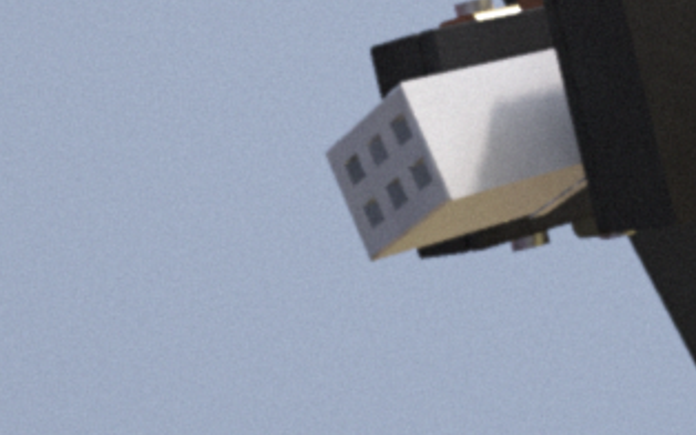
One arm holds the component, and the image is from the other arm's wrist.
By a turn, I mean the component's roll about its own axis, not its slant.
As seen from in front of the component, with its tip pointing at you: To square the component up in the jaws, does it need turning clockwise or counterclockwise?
Clockwise
